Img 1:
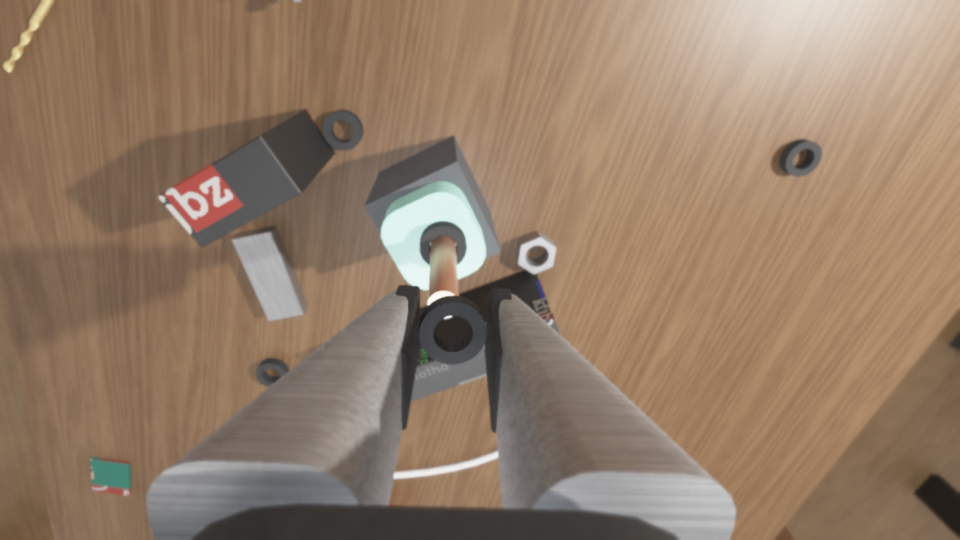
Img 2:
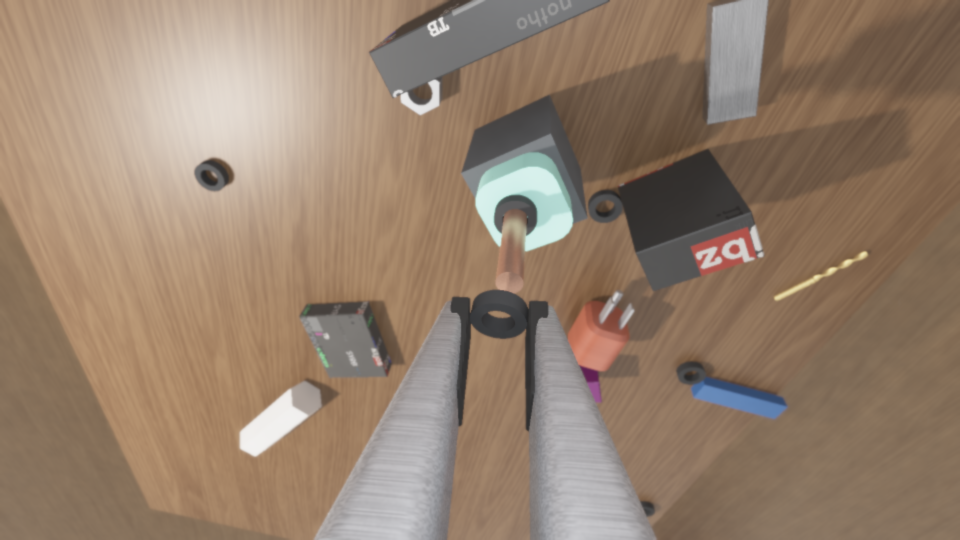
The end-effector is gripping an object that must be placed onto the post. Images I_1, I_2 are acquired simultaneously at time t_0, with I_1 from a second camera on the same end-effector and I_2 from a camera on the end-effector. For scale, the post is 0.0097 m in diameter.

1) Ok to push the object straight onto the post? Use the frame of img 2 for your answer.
No. Swing the object's tail end 10° nearer to the camera, pivoting on its leading end. Move the object 2 mm to the right and 1 mm nearer to the camera. Then slide it straight on.
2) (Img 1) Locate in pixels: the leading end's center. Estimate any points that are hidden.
[451, 325]
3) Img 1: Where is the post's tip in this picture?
[443, 304]
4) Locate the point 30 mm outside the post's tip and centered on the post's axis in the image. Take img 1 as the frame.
[444, 366]
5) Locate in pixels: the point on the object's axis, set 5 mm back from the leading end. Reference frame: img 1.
[453, 332]
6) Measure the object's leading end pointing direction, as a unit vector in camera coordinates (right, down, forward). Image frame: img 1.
[-0.09, -0.29, 0.95]
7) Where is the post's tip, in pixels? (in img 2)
[509, 283]
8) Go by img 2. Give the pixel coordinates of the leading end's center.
[500, 307]
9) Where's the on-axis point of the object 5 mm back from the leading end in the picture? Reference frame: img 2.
[498, 319]
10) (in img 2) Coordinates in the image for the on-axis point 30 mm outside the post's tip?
[503, 345]
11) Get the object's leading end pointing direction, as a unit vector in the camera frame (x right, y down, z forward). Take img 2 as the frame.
[0.16, -0.72, 0.68]
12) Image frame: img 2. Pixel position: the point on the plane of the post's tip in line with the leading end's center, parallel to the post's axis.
[502, 284]
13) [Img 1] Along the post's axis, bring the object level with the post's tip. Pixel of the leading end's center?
[451, 303]
